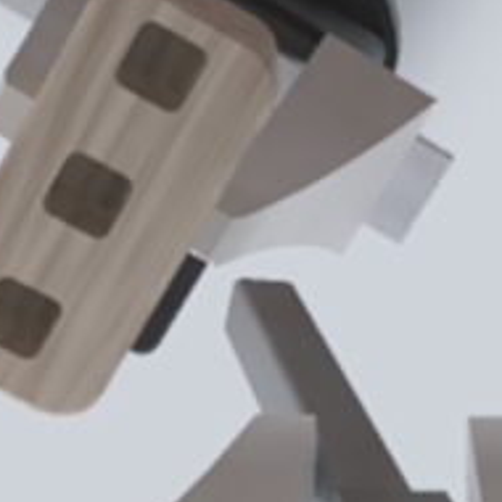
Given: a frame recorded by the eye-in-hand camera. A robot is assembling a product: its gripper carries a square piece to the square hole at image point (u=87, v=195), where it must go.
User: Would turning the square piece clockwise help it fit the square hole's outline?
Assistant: Yes.

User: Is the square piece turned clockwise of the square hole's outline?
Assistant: No.

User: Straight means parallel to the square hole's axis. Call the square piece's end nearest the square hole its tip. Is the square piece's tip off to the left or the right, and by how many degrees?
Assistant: The left, 15°

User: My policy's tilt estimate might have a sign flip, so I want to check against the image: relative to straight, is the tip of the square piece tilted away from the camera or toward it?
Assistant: The tip is tilted toward the camera.

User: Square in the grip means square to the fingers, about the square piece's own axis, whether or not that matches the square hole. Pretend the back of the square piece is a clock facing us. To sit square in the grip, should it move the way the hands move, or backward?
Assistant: It should move backward, 14°.

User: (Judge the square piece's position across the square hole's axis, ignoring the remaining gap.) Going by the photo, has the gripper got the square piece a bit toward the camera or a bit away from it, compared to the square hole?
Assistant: A bit away from the camera, 9.2 mm.

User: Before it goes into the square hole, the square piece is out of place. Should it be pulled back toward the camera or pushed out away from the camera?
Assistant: Pulled back

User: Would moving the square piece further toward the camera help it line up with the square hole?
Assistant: Yes

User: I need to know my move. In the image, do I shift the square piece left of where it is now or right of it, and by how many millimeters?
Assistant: Left of it, 22.9 mm
